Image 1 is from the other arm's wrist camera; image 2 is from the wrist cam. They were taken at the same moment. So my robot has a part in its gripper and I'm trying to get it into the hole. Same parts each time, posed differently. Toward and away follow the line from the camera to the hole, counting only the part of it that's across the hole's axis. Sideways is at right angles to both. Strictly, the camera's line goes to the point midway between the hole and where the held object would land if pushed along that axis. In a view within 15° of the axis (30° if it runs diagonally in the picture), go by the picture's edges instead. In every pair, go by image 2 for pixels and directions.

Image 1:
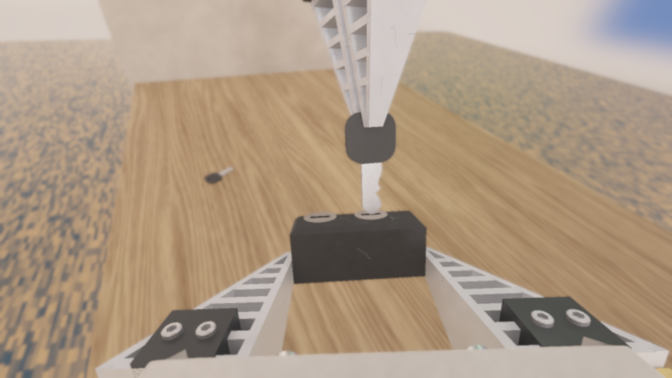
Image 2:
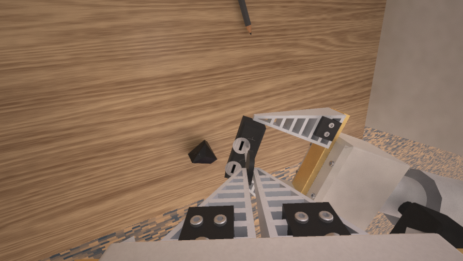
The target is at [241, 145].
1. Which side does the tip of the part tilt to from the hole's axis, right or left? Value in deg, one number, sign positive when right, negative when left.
-1
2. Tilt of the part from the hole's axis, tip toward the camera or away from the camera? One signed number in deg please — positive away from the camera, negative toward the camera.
-1

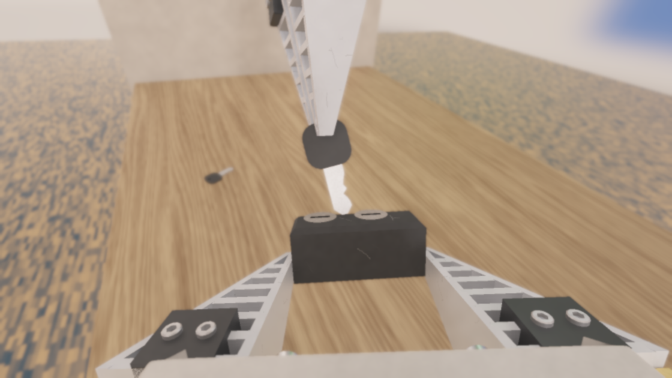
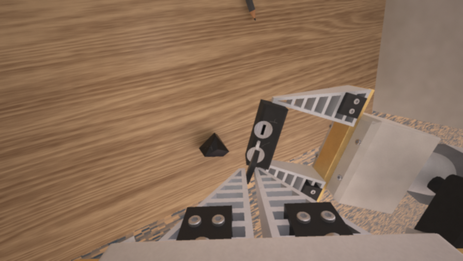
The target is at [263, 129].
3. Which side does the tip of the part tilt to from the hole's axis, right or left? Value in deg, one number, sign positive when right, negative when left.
16
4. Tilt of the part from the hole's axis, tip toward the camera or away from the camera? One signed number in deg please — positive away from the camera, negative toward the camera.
-4
